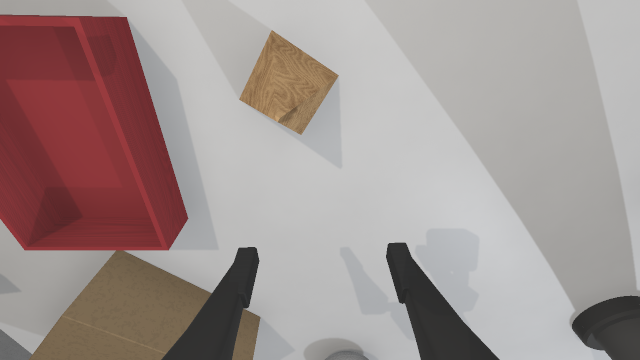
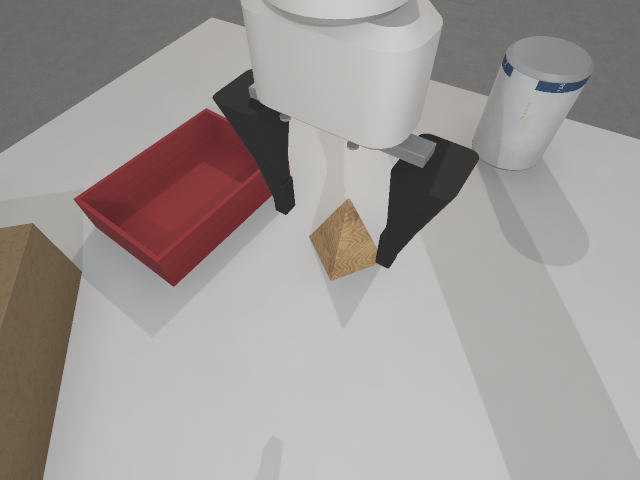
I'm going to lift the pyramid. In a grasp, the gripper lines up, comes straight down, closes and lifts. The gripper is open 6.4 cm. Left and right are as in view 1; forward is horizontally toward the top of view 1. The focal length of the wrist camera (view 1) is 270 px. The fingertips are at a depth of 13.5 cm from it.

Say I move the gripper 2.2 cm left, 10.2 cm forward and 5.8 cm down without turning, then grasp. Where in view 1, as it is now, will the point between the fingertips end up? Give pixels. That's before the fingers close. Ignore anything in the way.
(275, 13)

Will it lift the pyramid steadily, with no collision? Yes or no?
No

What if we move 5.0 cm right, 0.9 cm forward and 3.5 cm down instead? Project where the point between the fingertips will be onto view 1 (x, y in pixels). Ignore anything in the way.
(406, 196)

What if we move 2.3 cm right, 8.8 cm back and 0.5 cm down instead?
(355, 338)

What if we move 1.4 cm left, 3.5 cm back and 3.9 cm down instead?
(300, 246)

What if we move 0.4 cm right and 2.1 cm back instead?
(330, 280)
